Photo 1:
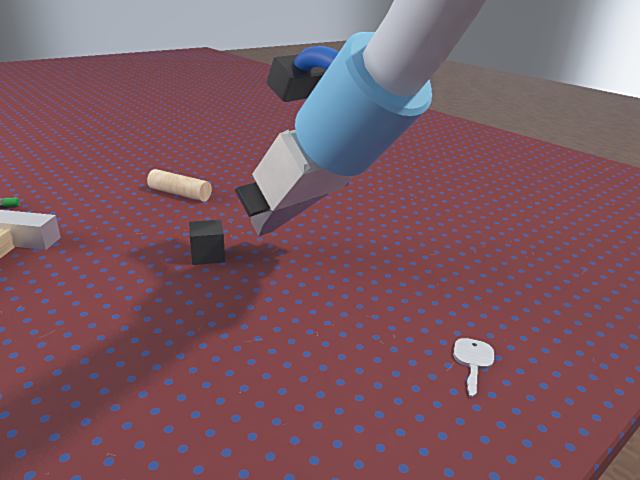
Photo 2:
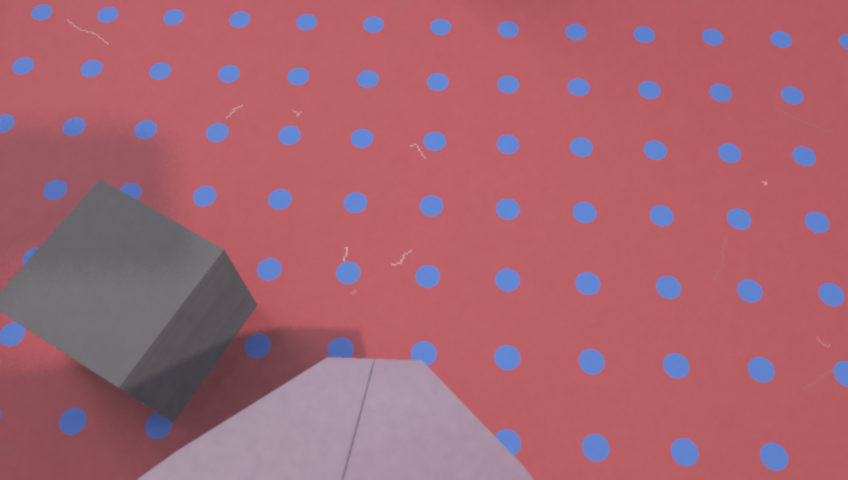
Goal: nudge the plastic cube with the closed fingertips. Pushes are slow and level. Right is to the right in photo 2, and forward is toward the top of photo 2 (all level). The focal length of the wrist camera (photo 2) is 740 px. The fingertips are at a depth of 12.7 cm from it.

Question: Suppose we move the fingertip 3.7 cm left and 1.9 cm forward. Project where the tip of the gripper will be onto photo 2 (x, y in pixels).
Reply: (176, 291)

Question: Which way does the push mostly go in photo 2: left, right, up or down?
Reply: left

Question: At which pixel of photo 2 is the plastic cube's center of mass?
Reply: (137, 304)

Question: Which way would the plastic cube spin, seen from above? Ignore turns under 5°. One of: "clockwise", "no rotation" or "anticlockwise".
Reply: anticlockwise

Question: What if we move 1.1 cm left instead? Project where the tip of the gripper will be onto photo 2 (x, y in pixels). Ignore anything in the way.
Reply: (311, 396)
